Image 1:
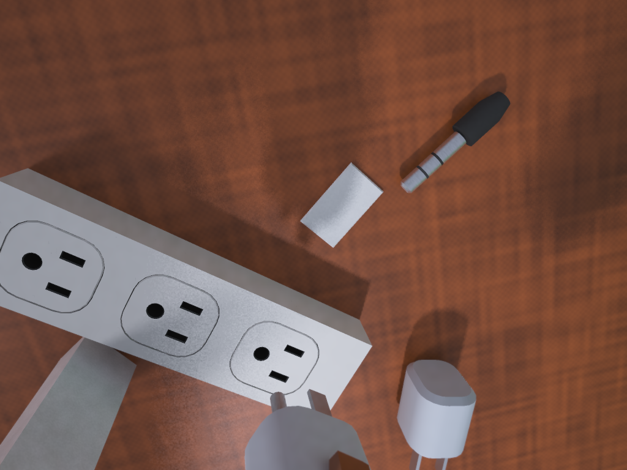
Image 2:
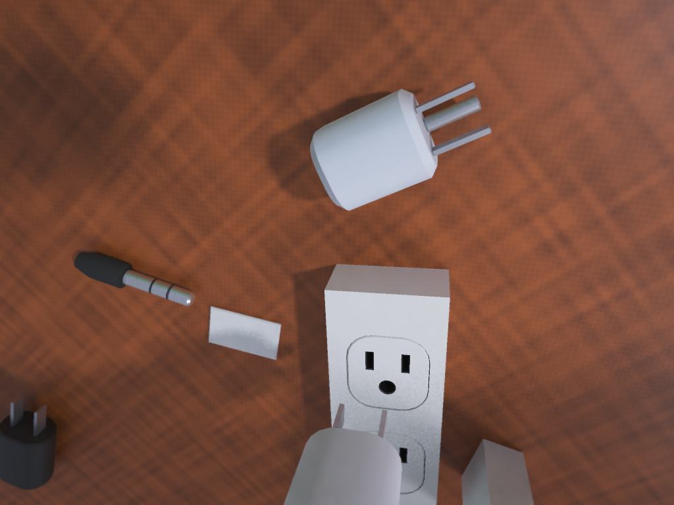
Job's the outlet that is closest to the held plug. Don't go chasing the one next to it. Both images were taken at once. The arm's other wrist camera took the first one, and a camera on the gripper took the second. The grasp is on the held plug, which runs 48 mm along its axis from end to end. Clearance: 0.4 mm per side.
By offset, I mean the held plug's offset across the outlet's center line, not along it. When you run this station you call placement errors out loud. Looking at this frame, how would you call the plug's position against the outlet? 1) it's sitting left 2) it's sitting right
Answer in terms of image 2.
1
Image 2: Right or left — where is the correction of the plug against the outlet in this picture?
Right
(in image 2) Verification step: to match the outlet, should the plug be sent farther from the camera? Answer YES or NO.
YES
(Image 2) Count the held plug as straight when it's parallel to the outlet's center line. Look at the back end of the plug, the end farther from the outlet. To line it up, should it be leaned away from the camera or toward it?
Away
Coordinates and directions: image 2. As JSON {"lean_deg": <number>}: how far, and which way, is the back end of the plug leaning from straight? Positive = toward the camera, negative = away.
{"lean_deg": 3}
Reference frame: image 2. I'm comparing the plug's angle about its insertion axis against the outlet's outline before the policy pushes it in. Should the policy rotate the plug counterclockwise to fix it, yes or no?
Yes.
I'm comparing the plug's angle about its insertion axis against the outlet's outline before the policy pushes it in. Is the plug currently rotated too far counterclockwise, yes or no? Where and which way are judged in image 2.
No.
